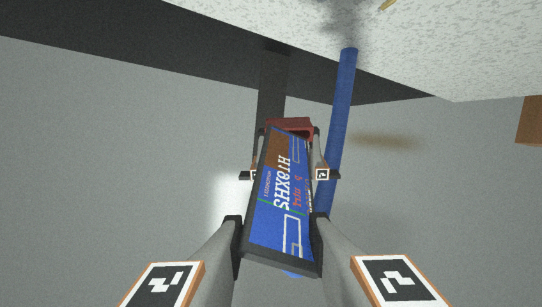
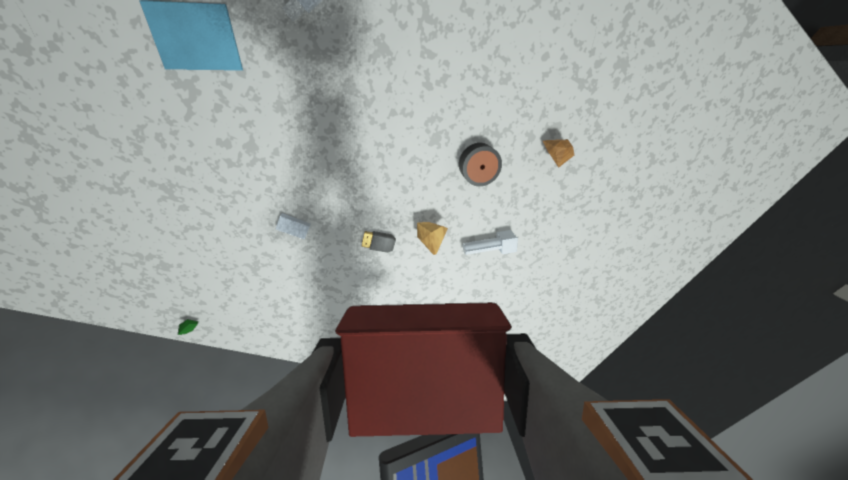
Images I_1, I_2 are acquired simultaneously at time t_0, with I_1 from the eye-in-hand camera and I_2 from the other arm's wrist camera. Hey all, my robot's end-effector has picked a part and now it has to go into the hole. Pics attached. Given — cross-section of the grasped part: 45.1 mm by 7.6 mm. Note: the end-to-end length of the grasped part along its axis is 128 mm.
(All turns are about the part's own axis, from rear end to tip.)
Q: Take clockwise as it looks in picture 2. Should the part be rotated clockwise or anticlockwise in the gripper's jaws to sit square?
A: Clockwise

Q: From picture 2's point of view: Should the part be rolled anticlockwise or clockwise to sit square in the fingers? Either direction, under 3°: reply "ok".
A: Clockwise

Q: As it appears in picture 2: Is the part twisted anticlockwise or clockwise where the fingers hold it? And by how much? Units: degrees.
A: 24.6° anticlockwise
